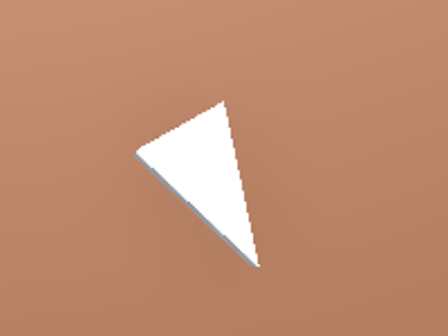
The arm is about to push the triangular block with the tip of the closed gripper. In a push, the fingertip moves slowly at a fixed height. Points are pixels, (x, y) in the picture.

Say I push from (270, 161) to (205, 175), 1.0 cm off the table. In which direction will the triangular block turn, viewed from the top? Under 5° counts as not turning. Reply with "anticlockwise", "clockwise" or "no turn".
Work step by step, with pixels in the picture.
In the picture, it goes mostly left.
The center of mass is at (203, 175).
The push's line passes through the center of mass.
Pushing left, through the center of mass, slides it with almost no turn.
Answer: no turn
